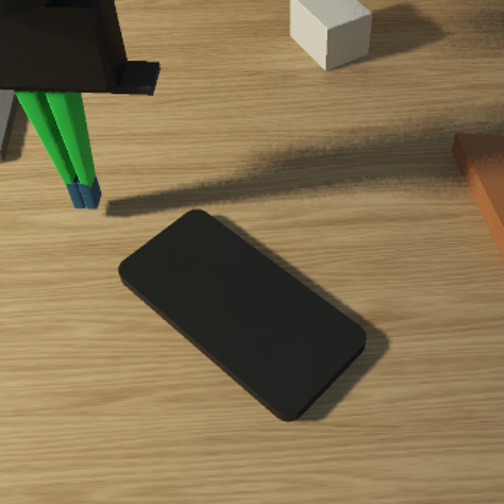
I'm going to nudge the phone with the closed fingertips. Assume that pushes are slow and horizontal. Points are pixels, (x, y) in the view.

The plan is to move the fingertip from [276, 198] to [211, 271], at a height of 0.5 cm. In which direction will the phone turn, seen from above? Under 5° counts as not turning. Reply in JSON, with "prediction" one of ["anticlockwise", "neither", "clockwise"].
{"prediction": "anticlockwise"}
